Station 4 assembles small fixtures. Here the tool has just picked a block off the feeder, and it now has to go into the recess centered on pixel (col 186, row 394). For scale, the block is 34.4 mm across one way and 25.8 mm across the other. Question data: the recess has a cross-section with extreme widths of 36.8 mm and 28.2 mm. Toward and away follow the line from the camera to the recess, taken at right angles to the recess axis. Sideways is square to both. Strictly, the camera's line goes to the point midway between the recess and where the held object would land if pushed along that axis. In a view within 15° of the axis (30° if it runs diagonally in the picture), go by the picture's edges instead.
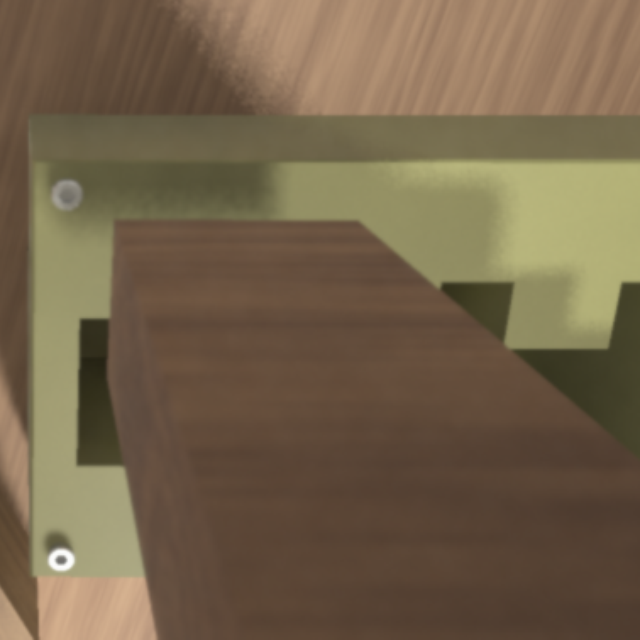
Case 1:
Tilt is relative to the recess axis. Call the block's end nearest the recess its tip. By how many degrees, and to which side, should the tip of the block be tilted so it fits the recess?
2.0° to the left
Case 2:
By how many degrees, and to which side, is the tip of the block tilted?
2.0° to the right
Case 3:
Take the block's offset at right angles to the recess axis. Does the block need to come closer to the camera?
No.
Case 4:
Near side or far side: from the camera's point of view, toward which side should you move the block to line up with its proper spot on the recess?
Far side
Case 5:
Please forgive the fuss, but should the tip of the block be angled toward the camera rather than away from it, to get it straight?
No
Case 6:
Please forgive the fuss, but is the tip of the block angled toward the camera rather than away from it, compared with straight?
Yes
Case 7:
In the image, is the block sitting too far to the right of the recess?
Yes
